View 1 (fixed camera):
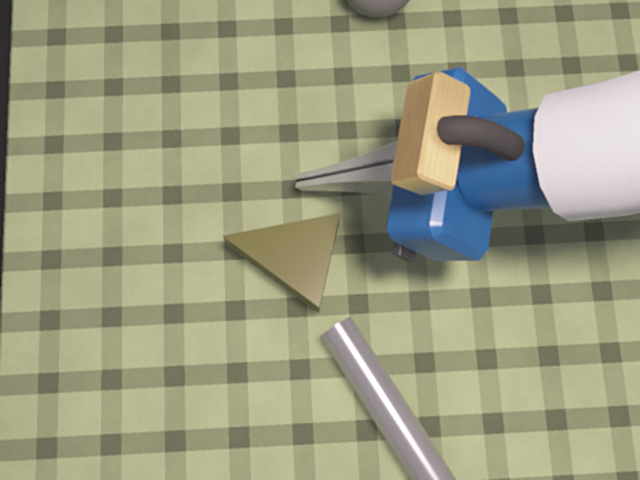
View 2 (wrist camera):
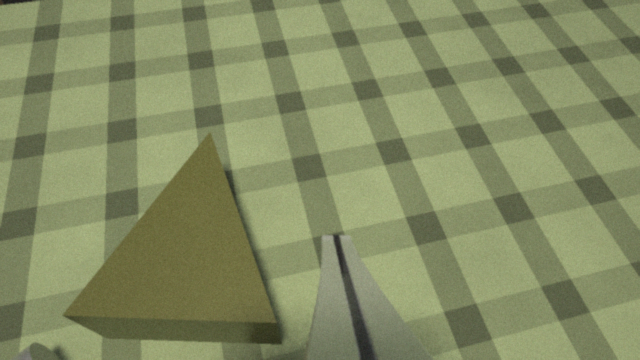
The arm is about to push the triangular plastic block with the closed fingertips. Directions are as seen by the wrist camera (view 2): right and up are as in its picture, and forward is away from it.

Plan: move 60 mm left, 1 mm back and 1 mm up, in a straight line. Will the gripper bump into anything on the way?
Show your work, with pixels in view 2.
Path of the gripper's tip: (335, 242) to (172, 238)
Height above the table: 20 mm to 20 mm
After 18 mm, a finger hits the triangular plastic block at (264, 290).
Answer: Yes

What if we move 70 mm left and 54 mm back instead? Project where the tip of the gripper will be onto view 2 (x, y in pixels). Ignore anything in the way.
(46, 277)

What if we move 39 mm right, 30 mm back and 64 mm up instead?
(474, 40)

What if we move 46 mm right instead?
(460, 242)

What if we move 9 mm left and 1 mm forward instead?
(311, 241)

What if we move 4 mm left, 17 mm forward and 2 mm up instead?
(324, 232)
